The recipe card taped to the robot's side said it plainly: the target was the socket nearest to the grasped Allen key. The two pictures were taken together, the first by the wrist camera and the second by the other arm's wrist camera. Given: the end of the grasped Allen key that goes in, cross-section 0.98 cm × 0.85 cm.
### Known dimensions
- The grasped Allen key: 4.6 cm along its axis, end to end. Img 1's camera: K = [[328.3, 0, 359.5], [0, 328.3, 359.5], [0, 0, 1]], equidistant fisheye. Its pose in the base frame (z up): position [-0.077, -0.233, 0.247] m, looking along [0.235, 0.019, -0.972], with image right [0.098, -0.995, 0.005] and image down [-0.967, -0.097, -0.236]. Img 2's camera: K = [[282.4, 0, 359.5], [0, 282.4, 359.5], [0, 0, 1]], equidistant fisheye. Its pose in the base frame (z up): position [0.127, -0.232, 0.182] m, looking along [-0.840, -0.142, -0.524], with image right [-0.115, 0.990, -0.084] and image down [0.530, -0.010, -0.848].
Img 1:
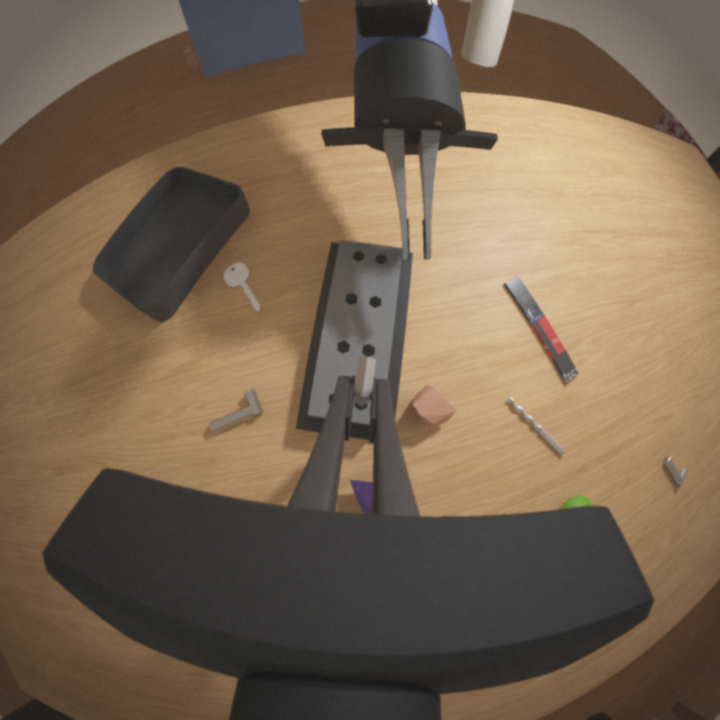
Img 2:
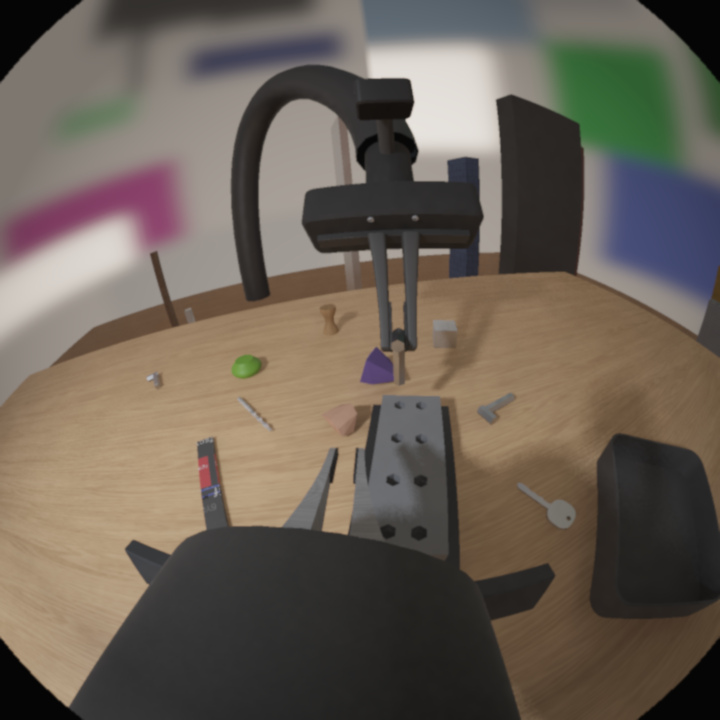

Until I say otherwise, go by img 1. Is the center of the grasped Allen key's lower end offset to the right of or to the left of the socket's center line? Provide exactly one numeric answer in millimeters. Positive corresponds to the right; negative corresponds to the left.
0

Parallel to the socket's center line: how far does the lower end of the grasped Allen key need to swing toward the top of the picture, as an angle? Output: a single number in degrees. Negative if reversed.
0

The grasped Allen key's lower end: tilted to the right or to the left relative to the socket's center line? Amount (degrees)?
0 degrees

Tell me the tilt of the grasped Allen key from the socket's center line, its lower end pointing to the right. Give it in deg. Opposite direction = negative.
0

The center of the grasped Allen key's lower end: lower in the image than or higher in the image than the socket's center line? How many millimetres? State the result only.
1 mm higher
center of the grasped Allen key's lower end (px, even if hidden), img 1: (361, 398)
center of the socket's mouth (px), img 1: (361, 403)
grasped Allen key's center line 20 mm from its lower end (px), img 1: (362, 393)
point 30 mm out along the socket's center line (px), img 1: (361, 398)
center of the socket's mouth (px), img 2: (399, 405)
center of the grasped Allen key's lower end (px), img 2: (399, 382)
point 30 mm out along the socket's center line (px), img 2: (399, 376)
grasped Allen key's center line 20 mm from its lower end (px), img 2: (399, 361)
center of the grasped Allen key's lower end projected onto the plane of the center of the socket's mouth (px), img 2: (399, 405)
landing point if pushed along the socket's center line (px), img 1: (361, 402)
